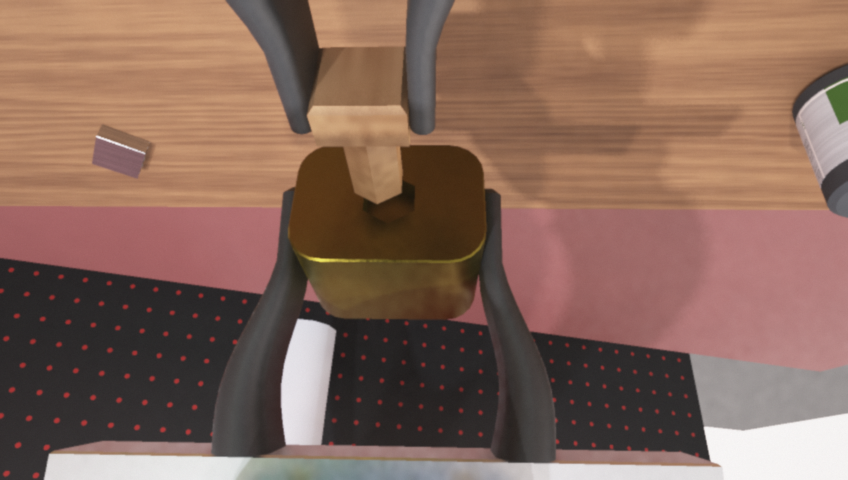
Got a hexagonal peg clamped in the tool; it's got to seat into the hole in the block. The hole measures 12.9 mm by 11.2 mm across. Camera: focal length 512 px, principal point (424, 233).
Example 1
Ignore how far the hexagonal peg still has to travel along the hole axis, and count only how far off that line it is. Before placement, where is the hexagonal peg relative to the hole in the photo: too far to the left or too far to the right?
It's too far to the left.
